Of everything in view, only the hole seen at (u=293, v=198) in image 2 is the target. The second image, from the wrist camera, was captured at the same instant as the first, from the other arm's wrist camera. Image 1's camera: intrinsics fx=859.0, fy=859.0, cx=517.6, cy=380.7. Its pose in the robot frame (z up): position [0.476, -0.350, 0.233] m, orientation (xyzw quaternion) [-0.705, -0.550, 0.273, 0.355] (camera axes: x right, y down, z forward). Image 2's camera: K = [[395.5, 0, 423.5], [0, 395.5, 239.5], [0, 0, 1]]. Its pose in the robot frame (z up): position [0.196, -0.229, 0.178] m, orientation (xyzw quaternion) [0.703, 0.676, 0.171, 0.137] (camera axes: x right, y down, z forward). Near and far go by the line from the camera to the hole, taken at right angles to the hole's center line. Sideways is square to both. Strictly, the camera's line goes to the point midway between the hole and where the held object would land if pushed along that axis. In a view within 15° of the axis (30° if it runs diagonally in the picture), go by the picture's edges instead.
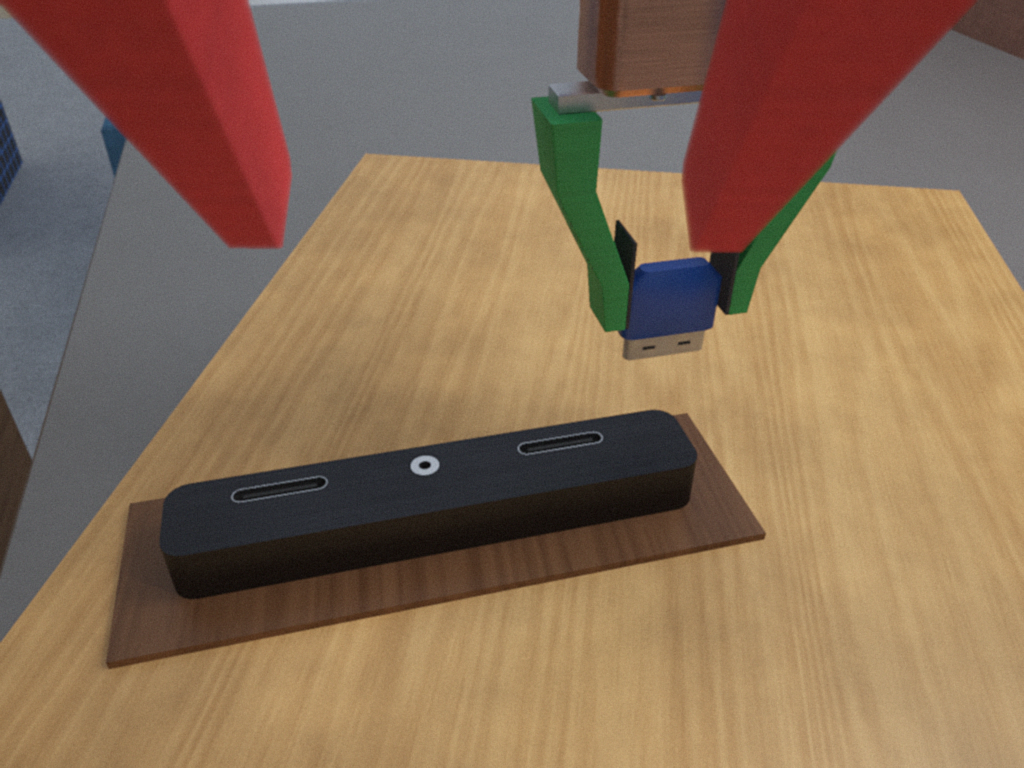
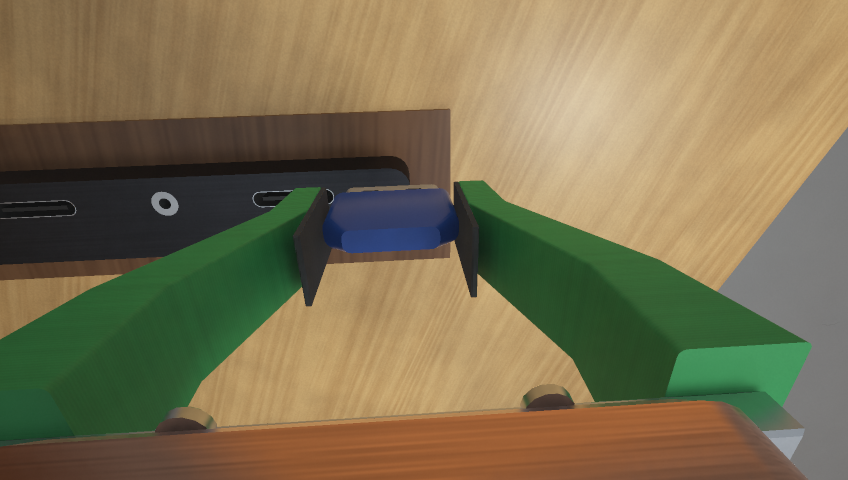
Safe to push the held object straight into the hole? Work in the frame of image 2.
No. Shift the held object 31.5 mm to the left and 27.6 mm away from the viewer. Then guide it straight in.
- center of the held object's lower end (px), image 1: (662, 352)
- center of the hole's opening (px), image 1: (560, 442)
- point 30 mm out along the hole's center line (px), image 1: (563, 377)
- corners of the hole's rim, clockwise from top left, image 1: (517, 444), (598, 431), (603, 441), (521, 454)
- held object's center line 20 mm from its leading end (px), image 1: (668, 305)
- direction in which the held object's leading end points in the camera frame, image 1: [-0.01, 0.80, 0.60]
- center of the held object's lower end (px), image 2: (392, 193)
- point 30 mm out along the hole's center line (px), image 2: (271, 227)
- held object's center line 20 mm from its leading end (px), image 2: (392, 215)
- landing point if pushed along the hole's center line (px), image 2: (393, 171)
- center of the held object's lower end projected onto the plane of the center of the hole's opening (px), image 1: (654, 410)

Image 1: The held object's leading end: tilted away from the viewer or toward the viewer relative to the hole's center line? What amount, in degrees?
toward, 0.1°

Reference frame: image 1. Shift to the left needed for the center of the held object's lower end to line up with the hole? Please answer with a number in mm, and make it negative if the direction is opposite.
34.2

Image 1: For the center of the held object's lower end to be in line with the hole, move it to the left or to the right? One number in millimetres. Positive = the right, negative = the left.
-34.2
